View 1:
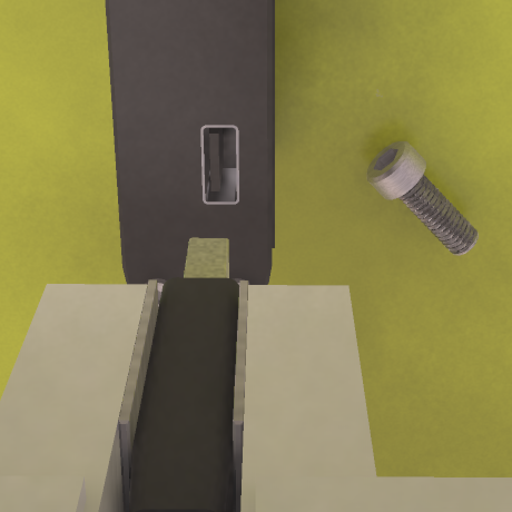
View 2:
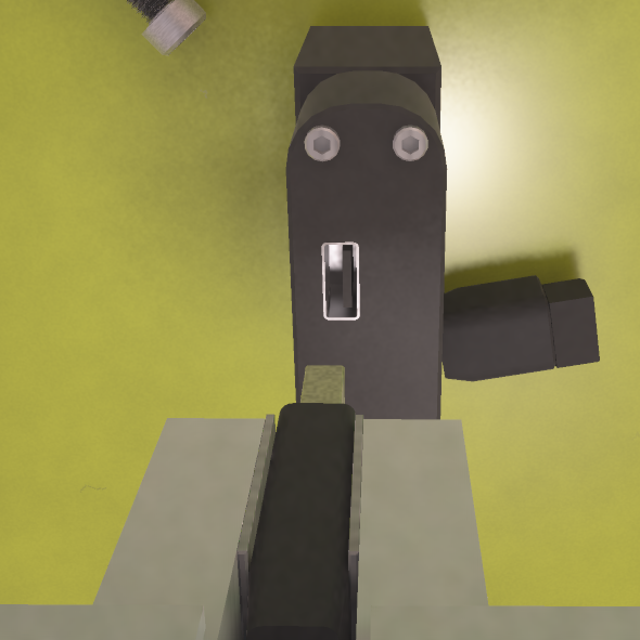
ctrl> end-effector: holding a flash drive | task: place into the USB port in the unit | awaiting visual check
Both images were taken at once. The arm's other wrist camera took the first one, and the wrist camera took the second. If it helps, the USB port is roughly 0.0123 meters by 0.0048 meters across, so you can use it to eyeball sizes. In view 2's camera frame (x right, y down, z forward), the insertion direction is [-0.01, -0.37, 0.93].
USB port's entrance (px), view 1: (220, 165)
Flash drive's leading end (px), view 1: (209, 282)
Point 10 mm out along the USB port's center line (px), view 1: (216, 196)
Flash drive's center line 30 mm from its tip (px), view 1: (189, 477)
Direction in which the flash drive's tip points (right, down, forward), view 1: [-0.01, -0.36, 0.93]
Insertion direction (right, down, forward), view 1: [0.00, -0.35, 0.94]
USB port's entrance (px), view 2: (340, 281)
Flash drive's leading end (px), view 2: (325, 408)
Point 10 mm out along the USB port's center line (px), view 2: (338, 311)
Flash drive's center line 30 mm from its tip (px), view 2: (305, 596)
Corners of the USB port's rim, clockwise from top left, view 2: (324, 244), (356, 244), (357, 317), (326, 317)
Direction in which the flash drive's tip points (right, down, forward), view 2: [-0.01, -0.36, 0.93]
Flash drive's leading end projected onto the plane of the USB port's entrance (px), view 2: (337, 286)
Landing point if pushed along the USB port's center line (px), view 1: (223, 159)

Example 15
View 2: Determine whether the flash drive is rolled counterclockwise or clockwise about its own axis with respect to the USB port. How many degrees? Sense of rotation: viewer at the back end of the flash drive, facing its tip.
Clockwise, 1°

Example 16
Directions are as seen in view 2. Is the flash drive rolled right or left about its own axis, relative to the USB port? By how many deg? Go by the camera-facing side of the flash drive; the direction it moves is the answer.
Right, 1°

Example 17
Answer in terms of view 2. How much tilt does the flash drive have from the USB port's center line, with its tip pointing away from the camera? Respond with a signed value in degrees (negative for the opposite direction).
1

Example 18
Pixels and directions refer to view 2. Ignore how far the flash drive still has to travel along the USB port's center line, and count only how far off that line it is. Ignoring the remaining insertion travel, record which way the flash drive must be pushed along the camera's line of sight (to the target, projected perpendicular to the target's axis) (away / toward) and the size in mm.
Toward, 0.9 mm

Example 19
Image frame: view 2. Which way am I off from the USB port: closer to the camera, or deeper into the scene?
Deeper into the scene.

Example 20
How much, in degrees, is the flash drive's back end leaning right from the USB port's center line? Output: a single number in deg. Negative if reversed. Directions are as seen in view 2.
0
